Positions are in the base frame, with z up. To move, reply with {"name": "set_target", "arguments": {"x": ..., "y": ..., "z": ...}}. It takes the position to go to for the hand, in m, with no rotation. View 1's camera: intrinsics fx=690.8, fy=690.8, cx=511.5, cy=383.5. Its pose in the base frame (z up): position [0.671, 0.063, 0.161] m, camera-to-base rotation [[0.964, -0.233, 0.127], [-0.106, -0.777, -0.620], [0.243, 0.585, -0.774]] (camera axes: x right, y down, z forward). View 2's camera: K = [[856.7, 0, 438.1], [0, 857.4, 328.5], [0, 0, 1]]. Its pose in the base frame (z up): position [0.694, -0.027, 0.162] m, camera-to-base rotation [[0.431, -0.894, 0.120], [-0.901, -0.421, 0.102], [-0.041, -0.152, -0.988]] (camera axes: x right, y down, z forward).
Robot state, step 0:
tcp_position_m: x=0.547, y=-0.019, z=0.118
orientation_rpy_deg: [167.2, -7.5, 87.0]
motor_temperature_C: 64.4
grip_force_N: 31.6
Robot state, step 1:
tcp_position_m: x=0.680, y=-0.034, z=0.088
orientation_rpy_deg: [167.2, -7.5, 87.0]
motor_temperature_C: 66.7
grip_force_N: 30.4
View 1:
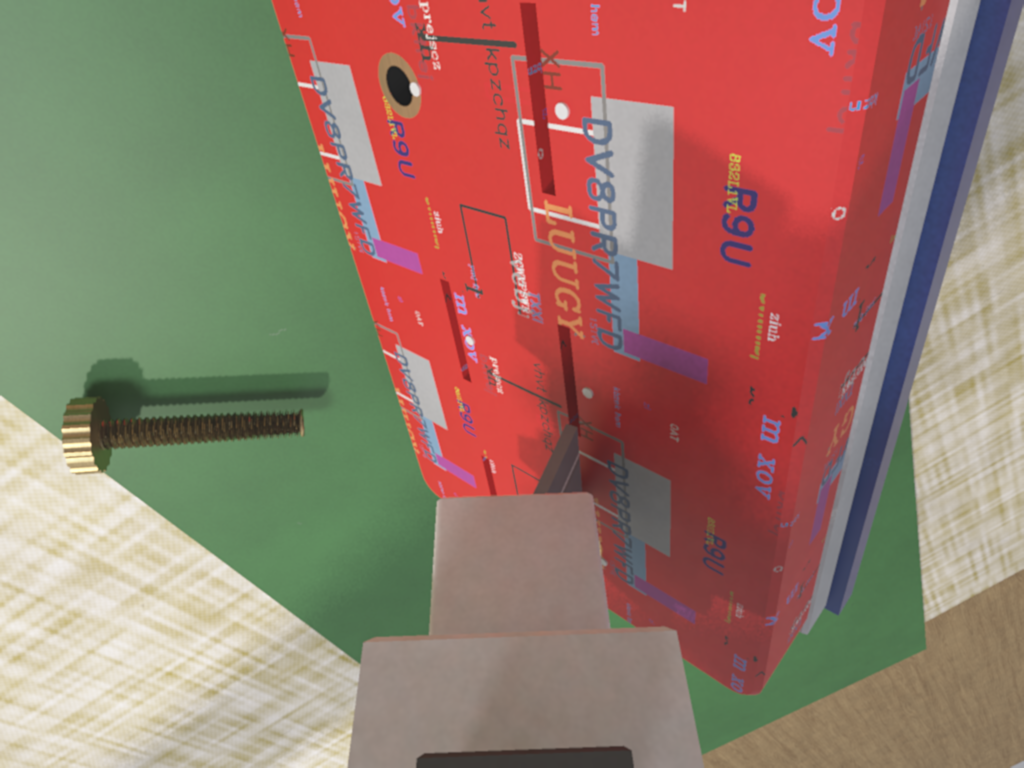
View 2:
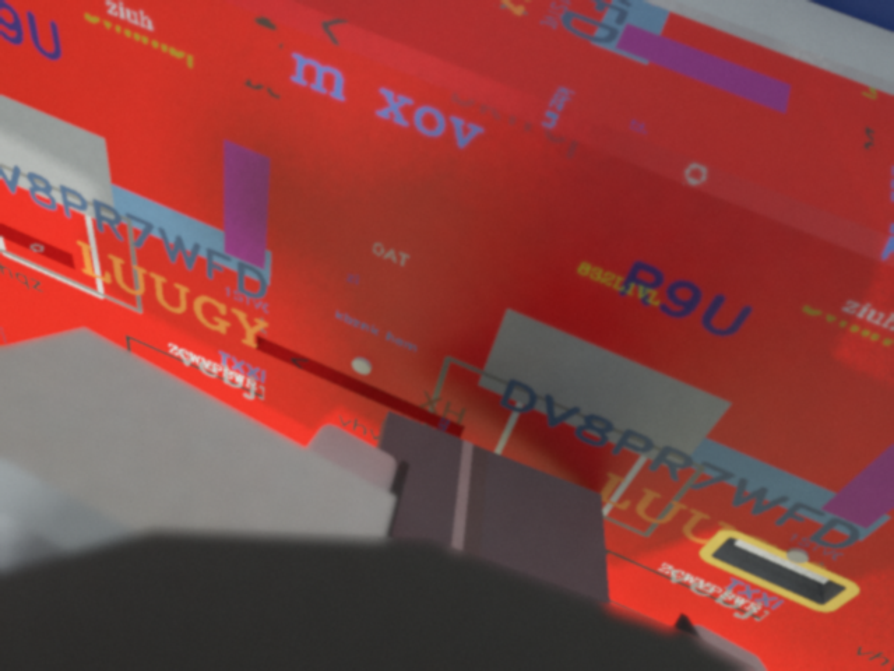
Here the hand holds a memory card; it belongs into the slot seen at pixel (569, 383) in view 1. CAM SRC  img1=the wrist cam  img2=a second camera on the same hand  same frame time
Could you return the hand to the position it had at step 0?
{"name": "set_target", "arguments": {"x": 0.547, "y": -0.019, "z": 0.118}}
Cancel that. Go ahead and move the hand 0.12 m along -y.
{"name": "set_target", "arguments": {"x": 0.680, "y": -0.154, "z": 0.088}}
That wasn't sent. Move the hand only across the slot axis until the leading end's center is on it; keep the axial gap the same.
{"name": "set_target", "arguments": {"x": 0.679, "y": -0.018, "z": 0.087}}
